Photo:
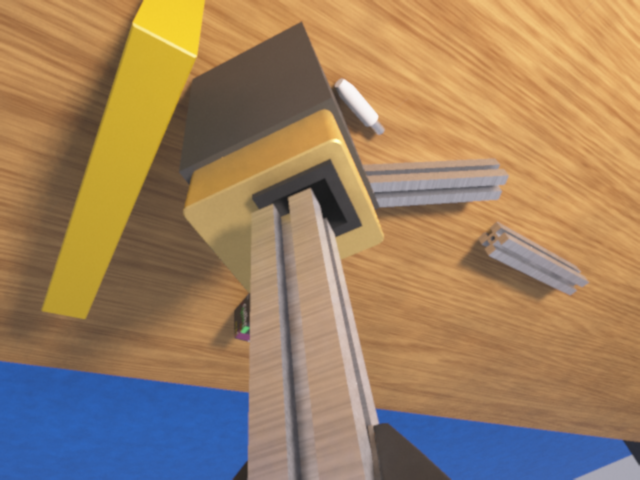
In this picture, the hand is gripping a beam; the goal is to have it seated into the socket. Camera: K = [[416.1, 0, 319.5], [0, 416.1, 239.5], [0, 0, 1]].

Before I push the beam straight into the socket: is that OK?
Not yet. Shift the beam 5.5 mm right and 2.5 mm farther from the camera. Then slide it straight in.
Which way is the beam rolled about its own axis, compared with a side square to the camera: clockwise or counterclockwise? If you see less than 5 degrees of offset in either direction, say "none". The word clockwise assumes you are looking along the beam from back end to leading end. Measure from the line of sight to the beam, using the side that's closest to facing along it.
Counterclockwise
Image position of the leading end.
(294, 224)
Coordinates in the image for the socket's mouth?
(309, 213)
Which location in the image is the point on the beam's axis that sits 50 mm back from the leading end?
(309, 354)
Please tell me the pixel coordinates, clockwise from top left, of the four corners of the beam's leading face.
(251, 213), (310, 188), (334, 234), (280, 255)
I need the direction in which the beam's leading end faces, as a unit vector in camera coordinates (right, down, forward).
[-0.12, -0.63, 0.77]
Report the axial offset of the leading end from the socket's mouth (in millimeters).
8.3 mm
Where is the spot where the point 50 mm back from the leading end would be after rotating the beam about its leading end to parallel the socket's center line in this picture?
(309, 354)
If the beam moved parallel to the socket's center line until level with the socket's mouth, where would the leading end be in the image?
(292, 209)
